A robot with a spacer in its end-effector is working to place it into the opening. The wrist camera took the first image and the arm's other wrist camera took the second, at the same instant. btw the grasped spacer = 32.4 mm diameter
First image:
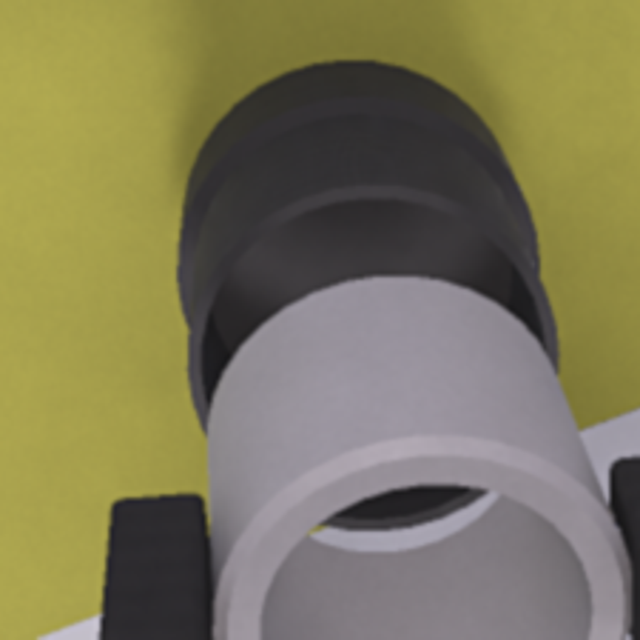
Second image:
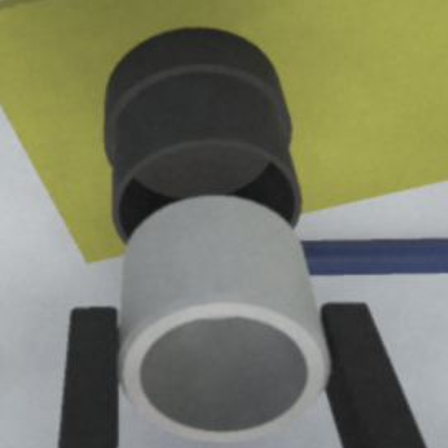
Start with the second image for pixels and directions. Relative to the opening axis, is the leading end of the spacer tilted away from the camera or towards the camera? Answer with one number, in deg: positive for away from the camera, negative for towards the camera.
7
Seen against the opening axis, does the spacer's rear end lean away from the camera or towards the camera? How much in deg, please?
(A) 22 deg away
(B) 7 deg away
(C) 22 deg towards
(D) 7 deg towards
D
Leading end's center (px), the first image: (386, 434)
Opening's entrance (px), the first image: (373, 362)
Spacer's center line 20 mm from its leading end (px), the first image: (421, 602)
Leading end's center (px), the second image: (213, 267)
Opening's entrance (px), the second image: (206, 210)
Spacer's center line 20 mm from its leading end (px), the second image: (222, 363)
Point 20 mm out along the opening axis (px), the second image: (218, 299)
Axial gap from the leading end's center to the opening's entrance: 13 mm
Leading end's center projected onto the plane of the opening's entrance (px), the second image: (206, 211)
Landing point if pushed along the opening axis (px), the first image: (374, 361)
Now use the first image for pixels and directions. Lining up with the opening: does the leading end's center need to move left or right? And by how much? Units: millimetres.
0 mm
